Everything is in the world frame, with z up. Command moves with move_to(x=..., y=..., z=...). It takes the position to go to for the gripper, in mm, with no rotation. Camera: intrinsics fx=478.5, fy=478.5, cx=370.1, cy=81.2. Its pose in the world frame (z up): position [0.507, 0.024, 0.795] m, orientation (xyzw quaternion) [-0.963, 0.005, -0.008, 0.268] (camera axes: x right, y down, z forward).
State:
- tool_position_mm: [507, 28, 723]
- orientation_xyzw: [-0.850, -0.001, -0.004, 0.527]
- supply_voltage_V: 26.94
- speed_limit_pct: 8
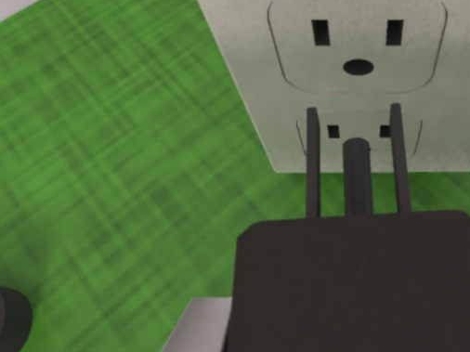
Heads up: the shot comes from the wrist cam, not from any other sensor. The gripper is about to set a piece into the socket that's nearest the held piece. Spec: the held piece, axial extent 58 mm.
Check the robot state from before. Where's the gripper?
[507, 28, 723]

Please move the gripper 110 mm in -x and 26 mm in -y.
move_to(x=397, y=2, z=723)
